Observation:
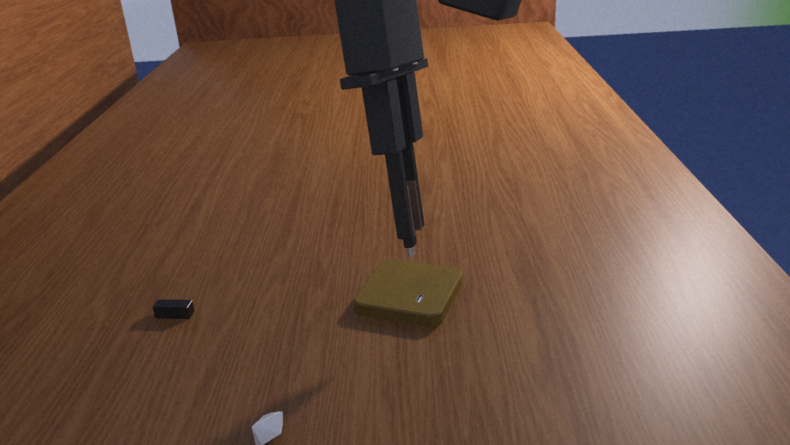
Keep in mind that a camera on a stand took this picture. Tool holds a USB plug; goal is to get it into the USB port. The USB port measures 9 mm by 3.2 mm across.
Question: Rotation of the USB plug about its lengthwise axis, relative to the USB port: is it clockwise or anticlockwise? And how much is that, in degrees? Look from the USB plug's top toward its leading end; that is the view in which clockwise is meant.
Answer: Unclear from this view: probably between 28° clockwise and 7° anticlockwise. A closer look or another angle would help.
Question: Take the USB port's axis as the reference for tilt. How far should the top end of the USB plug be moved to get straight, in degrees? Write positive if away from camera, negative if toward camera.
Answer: -11°
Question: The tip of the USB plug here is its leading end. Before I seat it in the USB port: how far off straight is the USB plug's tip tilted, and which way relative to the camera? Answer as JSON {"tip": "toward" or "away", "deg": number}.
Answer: {"tip": "toward", "deg": 11}
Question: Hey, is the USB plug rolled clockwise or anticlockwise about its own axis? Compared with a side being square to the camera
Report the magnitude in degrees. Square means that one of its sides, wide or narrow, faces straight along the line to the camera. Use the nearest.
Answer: Hard to tell from this view: somewhere between 44° clockwise and 9° clockwise. A closer look or another angle would help.
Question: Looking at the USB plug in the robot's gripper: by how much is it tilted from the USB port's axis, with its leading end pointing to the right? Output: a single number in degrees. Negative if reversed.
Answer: 5
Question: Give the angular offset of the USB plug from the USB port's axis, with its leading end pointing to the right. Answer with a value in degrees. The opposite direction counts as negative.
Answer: 5
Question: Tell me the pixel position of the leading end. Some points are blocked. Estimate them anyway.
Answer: (412,255)
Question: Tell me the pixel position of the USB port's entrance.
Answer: (419,298)
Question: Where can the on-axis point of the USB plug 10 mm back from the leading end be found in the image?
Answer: (409,240)
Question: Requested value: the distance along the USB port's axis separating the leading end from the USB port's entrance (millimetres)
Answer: 35.0 mm
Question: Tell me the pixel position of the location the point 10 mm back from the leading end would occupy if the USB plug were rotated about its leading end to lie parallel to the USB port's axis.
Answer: (411,241)
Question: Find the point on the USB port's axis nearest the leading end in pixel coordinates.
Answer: (417,252)
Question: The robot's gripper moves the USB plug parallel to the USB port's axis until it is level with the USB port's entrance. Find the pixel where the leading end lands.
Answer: (414,301)
